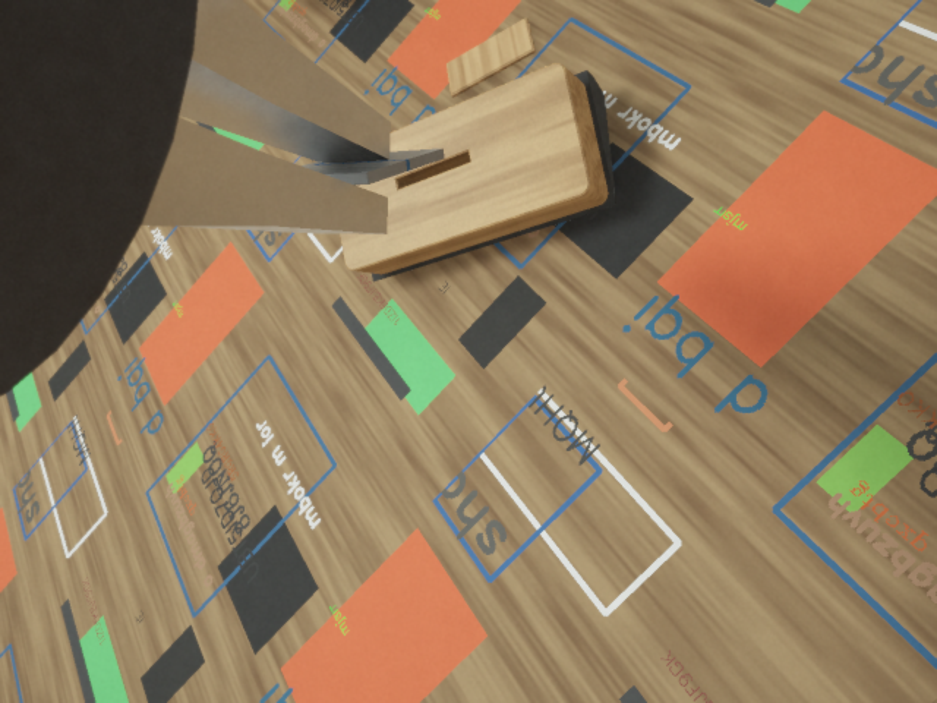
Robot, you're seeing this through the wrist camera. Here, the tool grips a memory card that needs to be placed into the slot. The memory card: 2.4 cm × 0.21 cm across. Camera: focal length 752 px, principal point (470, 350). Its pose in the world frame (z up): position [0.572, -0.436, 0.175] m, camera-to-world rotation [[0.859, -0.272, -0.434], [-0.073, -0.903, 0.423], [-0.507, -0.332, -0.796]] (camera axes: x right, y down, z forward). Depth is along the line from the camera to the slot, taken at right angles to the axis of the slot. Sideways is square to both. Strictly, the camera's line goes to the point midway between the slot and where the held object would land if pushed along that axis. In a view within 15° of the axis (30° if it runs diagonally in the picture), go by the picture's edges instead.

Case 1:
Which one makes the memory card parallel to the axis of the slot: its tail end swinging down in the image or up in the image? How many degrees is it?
16.8° up

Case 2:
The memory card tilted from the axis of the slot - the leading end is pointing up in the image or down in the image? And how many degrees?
16.8° up

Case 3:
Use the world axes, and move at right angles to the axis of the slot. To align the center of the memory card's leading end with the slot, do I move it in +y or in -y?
+y

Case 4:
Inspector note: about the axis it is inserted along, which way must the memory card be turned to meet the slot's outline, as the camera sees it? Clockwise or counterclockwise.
counterclockwise

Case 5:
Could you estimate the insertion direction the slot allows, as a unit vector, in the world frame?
[0.02, 0.35, -0.93]

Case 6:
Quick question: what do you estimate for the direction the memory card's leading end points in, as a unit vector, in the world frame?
[0.05, 0.66, -0.75]

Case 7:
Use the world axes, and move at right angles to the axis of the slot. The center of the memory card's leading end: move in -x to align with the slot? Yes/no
Yes

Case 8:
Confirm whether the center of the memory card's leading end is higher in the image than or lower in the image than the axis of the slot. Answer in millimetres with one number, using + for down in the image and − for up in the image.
0.1

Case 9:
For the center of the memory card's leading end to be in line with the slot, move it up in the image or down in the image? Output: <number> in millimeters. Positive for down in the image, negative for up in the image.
-0.1

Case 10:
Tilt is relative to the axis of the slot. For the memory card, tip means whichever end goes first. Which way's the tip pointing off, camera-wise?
Away from the camera.

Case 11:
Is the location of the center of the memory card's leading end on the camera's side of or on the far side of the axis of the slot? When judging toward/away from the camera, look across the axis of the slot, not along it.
Camera's side
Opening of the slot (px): (432, 170)
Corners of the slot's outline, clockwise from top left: (395, 178), (467, 150), (470, 161), (397, 189)
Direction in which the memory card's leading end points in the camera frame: [0.38, -0.36, 0.85]
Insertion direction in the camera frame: [0.47, -0.02, 0.88]
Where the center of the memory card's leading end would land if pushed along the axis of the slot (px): (502, 197)
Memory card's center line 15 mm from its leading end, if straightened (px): (351, 140)
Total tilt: 20.4°
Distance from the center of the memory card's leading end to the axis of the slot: 24.8 mm
